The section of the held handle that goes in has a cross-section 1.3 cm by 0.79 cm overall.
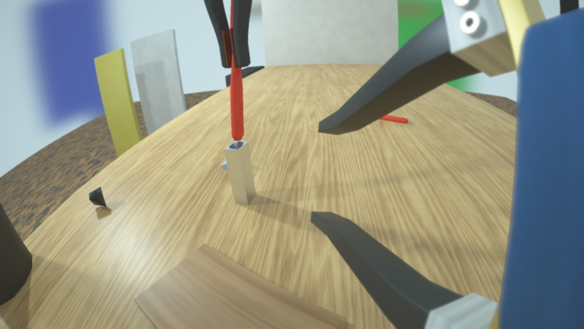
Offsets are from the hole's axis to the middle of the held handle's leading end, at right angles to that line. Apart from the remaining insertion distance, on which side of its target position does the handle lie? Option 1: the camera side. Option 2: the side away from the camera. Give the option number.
2
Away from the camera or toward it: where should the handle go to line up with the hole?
Toward it
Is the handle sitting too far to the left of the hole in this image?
No
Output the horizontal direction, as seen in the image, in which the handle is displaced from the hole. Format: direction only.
right
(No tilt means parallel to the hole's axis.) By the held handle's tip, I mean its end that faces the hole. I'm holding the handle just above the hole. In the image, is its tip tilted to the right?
No
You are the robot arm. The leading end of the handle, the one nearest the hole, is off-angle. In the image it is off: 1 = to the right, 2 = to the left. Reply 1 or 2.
2
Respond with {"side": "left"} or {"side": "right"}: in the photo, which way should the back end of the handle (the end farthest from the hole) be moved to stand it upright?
{"side": "left"}
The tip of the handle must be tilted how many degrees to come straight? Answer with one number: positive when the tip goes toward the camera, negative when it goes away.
-5°
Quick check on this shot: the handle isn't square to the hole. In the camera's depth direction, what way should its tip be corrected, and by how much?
Away from the camera, 5°
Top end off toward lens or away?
away
